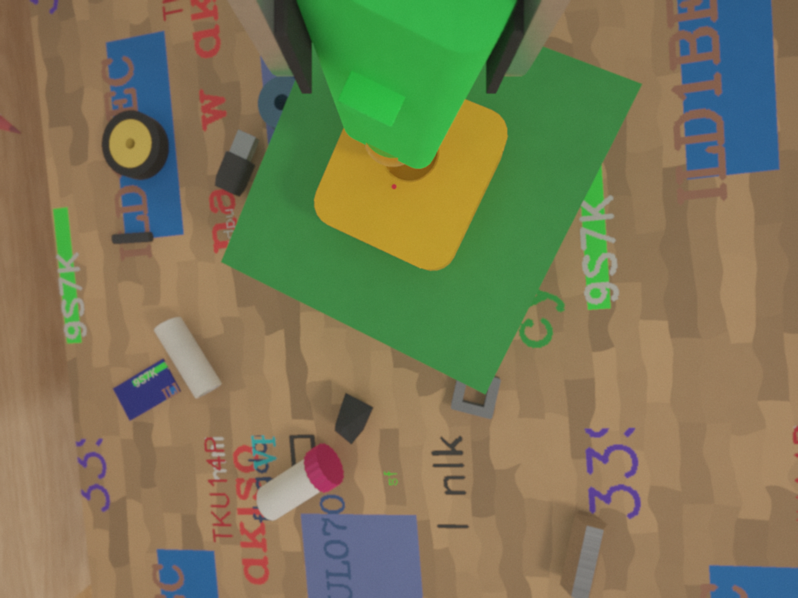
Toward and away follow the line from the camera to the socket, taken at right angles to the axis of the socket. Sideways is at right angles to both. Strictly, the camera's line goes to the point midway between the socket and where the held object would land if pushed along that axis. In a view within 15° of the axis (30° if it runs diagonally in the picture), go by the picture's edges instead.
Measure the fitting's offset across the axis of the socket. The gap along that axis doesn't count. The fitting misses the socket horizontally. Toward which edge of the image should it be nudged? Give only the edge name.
right
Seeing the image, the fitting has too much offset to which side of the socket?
The left
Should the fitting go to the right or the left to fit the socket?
It should go to the right.
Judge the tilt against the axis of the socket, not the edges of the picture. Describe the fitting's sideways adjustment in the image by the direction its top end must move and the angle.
Left, 10°
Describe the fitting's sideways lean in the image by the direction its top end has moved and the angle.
Right, 10°
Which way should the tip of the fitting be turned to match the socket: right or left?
Right
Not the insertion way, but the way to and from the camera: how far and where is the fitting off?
3.6 mm too far from the camera
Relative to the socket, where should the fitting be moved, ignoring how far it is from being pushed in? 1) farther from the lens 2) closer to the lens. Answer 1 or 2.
2
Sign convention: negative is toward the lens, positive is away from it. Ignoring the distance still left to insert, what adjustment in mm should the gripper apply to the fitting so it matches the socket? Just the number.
-3.6
